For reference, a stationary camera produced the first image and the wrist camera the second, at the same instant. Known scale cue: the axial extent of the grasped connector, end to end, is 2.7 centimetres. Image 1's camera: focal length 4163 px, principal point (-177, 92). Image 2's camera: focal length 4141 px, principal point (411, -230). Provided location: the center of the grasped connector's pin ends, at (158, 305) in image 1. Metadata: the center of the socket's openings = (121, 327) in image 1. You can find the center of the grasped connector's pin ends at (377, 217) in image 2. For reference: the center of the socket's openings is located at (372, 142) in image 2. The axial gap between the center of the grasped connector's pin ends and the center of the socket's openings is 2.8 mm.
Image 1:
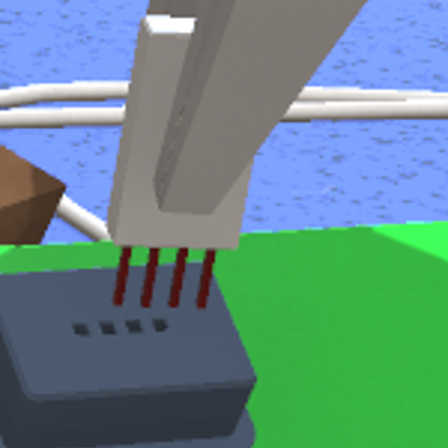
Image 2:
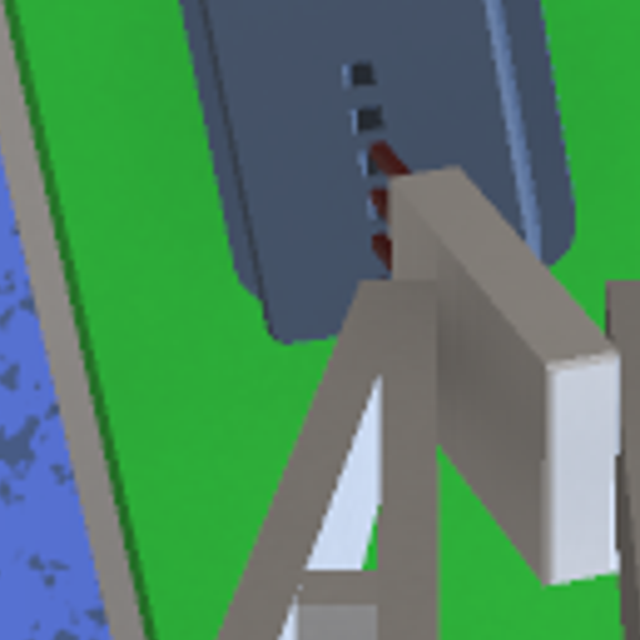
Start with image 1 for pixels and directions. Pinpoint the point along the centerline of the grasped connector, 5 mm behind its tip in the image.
(167, 255)

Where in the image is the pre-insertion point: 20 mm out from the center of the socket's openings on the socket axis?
(183, 174)

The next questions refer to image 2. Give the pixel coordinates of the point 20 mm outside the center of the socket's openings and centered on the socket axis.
(368, 345)

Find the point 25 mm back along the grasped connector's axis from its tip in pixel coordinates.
(564, 448)

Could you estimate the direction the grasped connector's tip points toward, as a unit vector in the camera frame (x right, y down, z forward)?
[-0.34, -0.32, 0.88]

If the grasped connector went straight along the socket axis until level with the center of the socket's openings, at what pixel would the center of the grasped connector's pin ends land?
(378, 190)

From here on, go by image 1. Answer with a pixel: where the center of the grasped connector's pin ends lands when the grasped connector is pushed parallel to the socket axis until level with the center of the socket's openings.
(150, 326)

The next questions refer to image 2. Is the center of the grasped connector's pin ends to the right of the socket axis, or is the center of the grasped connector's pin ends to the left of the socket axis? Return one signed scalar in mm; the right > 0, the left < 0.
+0.4

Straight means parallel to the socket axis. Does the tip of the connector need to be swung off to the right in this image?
Yes.

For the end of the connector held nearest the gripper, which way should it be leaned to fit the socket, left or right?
left

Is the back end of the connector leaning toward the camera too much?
Yes

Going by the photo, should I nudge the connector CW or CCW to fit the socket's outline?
Nudge it 9° CCW.

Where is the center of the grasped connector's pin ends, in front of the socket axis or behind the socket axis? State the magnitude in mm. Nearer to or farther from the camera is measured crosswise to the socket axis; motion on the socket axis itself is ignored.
Behind, 2.8 mm

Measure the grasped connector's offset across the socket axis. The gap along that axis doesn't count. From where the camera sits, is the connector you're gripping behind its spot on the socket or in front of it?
Behind

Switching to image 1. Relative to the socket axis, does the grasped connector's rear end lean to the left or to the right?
Left

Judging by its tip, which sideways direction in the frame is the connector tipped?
Right

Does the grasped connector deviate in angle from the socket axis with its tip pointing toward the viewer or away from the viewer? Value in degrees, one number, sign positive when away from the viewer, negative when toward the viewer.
-17

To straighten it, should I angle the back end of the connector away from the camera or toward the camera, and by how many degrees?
Toward the camera, 17 degrees

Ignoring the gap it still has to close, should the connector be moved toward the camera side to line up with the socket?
Yes

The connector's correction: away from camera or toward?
Toward the camera.
